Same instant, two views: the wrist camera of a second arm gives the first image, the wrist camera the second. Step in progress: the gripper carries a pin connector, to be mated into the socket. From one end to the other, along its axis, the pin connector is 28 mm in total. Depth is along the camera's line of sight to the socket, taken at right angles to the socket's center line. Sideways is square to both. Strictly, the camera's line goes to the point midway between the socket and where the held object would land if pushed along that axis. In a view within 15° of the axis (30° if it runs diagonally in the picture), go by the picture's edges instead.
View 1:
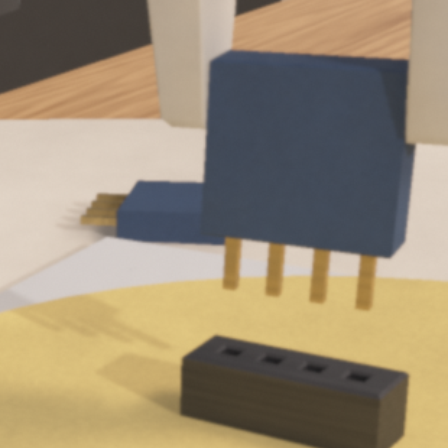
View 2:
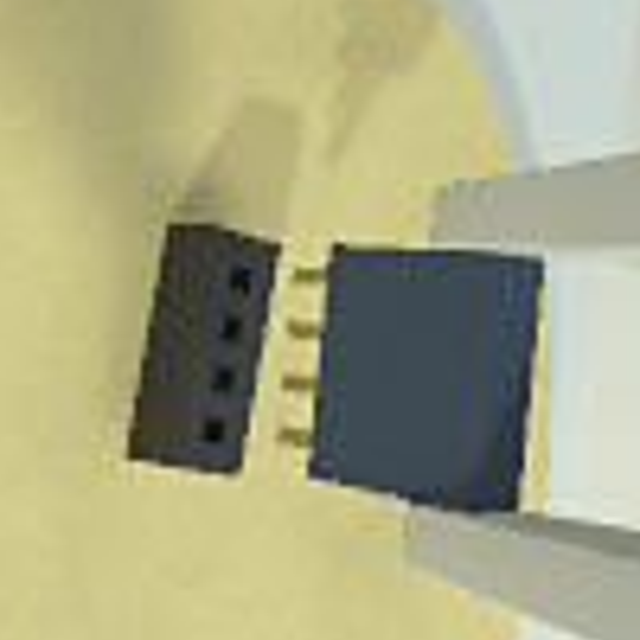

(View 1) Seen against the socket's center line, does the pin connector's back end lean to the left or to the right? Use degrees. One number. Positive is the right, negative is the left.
1

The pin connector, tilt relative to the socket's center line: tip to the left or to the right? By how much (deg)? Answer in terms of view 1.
1° left

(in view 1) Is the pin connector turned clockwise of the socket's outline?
No.

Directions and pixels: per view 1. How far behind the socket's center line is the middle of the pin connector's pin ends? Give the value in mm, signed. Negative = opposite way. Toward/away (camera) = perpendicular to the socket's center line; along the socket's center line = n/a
1

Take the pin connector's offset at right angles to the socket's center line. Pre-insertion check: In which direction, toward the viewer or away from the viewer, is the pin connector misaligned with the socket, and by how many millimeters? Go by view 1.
Away from the viewer, 1 mm

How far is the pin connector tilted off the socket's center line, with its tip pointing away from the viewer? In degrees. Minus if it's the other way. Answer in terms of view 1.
1
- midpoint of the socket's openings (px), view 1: [292, 362]
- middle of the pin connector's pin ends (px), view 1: [295, 297]
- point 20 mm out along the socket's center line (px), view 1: [300, 201]
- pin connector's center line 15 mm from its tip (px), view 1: [305, 175]
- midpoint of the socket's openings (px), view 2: [229, 353]
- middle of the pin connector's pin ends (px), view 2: [291, 355]
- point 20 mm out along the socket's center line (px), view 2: [367, 367]
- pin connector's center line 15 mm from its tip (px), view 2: [398, 370]
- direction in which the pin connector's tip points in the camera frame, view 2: [-0.71, -0.10, 0.70]
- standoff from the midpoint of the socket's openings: 8 mm
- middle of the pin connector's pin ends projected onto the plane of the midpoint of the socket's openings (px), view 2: [240, 350]
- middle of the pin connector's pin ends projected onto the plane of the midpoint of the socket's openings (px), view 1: [292, 358]

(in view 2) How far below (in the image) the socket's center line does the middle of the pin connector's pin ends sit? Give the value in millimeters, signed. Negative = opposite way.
0
